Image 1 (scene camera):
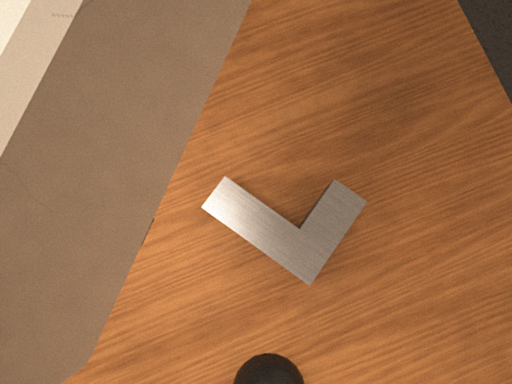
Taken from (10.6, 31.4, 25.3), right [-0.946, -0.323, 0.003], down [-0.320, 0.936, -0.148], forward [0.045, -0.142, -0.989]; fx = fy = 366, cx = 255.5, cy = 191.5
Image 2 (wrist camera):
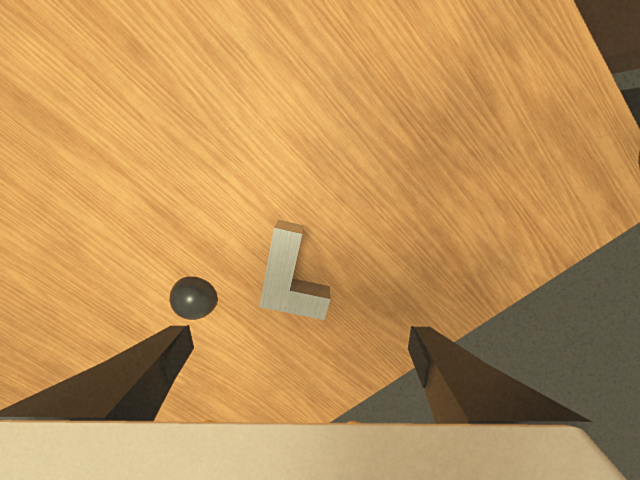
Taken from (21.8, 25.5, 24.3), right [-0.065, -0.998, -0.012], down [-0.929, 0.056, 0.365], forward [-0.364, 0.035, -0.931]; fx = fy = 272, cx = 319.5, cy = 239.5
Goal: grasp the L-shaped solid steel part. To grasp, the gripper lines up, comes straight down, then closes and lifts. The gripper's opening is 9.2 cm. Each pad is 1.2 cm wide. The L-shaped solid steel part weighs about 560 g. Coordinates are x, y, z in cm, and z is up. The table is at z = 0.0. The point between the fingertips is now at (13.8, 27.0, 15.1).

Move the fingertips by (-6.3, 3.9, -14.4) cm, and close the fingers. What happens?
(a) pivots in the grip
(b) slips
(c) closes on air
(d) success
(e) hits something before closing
e

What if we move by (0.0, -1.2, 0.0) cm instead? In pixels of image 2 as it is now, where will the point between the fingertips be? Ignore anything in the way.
(327, 335)

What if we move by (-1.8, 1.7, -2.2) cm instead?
(273, 336)

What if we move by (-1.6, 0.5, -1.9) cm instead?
(295, 337)

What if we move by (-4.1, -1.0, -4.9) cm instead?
(327, 334)

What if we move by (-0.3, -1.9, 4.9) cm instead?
(357, 476)

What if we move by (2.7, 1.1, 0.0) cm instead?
(264, 282)

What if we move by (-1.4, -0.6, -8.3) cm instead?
(319, 272)

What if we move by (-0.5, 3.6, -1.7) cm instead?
(231, 324)
